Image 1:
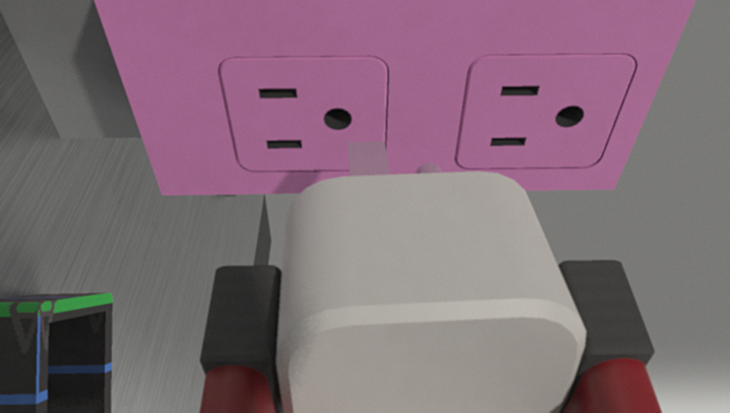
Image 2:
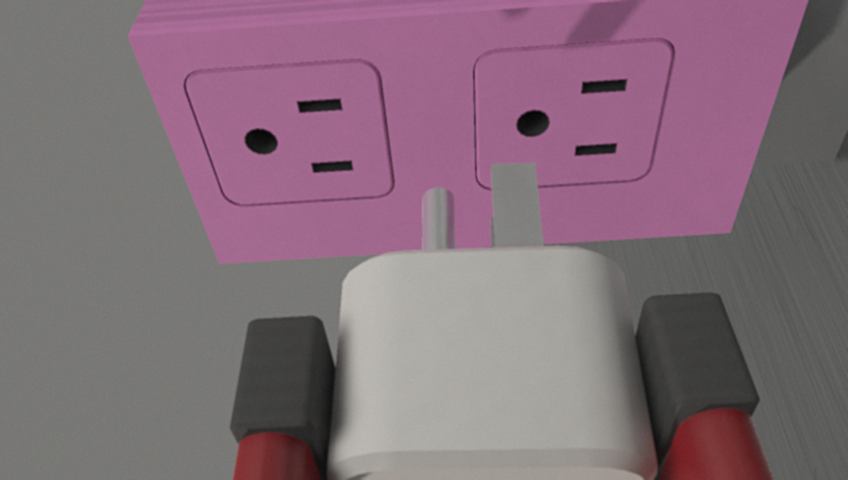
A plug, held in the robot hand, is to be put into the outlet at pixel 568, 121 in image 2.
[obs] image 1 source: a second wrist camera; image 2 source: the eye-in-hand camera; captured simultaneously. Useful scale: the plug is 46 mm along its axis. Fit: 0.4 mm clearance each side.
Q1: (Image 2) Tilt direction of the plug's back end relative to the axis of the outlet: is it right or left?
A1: left

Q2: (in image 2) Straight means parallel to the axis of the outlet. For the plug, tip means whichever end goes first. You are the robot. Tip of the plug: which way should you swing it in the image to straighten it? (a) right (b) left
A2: b

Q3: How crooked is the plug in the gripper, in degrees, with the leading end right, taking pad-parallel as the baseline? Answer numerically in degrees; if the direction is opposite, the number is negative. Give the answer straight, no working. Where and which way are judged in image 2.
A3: 2.2

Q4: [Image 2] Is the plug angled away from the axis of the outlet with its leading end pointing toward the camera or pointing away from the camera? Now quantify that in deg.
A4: 8.9° toward

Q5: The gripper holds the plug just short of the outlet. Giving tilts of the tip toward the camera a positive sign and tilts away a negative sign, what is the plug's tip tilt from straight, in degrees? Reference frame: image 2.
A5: +8.9°

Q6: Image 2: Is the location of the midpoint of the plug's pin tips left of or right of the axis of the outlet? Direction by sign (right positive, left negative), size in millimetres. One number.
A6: -16

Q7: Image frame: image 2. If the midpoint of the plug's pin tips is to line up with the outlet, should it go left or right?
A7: right
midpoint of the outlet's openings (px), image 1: [307, 119]
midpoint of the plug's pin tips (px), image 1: [395, 173]
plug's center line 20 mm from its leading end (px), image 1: [407, 248]
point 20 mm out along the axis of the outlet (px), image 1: [302, 193]
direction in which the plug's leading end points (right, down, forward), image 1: [-0.06, -0.63, 0.78]
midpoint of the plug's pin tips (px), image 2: [477, 193]
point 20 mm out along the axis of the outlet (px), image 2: [589, 203]
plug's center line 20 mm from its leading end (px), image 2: [482, 308]
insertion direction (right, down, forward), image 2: [-0.02, -0.72, 0.69]
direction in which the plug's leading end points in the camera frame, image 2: [0.01, -0.83, 0.56]
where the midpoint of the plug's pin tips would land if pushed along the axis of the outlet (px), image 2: [470, 130]
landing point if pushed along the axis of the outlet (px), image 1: [390, 116]

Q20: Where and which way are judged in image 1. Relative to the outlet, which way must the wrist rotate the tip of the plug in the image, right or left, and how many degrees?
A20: Right, 2.1 degrees
